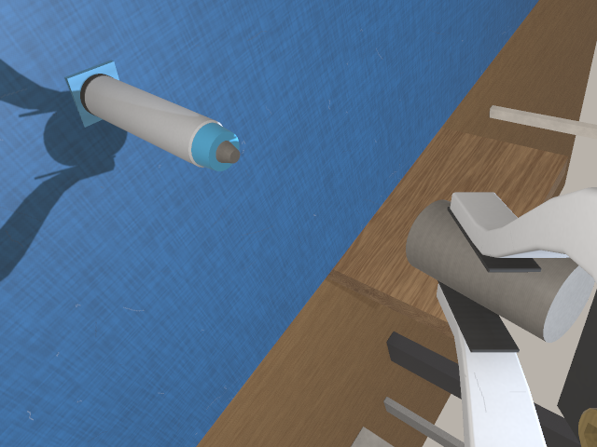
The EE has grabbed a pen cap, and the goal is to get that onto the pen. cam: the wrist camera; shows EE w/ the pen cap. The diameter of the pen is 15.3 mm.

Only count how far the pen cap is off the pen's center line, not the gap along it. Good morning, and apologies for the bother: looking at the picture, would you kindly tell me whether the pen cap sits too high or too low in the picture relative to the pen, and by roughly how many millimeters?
Too high, by 2.8 mm
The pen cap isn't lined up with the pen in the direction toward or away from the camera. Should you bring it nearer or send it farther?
Nearer
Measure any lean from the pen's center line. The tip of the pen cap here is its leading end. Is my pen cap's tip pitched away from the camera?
Yes.
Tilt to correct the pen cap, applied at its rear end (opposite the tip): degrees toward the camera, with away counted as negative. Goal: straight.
-17°
